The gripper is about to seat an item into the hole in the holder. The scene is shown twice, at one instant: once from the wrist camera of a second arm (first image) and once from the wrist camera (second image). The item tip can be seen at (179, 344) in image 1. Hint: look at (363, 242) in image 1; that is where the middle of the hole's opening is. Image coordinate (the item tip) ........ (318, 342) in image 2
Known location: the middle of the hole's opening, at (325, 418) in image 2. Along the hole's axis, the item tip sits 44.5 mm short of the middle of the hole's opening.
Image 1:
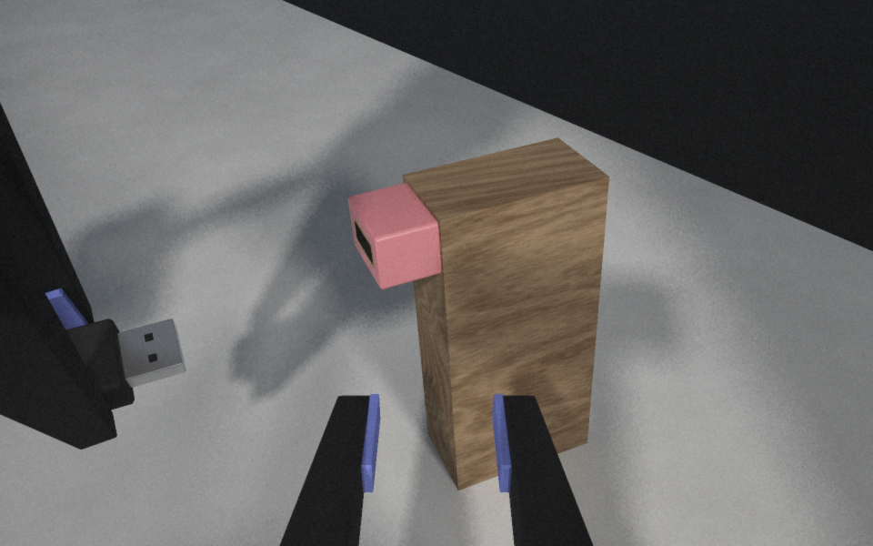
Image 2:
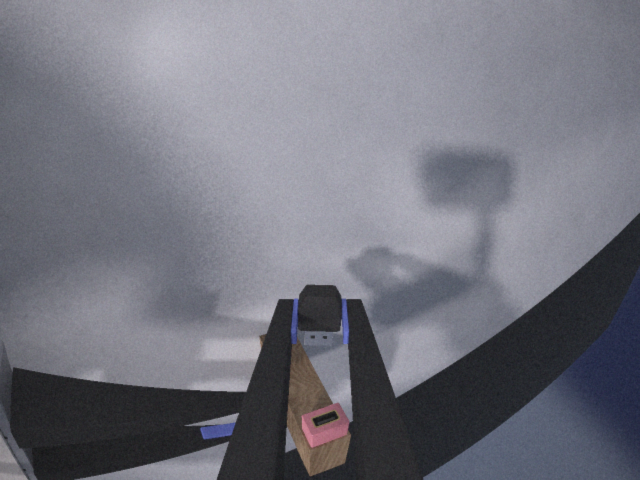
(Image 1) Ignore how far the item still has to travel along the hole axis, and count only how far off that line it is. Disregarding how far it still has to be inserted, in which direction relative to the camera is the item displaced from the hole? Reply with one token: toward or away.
away
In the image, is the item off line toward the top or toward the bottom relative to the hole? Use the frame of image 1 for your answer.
Toward the bottom
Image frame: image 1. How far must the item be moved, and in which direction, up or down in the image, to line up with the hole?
11.4 mm up
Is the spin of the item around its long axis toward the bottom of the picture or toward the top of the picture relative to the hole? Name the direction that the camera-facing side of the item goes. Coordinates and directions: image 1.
Down
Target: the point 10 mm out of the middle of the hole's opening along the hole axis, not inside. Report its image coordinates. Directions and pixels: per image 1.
(321, 253)
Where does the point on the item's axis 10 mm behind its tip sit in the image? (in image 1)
(133, 357)
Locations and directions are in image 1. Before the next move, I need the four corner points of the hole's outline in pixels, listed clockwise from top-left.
(354, 219), (371, 246), (373, 266), (357, 238)
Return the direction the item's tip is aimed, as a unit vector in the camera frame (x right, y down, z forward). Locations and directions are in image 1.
[0.93, -0.26, 0.26]
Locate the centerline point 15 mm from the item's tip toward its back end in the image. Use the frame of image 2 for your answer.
(319, 318)
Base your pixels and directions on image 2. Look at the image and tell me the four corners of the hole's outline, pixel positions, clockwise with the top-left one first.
(311, 418), (334, 410), (339, 418), (316, 426)
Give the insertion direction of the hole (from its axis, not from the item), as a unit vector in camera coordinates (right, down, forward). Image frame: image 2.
[-0.02, 0.84, 0.54]
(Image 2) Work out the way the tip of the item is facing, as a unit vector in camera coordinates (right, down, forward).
[-0.04, 0.85, 0.53]
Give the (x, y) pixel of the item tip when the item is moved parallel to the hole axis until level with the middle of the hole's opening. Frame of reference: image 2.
(316, 395)
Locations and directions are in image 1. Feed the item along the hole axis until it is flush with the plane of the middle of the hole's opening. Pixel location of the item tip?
(369, 291)
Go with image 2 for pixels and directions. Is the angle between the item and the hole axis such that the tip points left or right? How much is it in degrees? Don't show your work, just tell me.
1 deg left
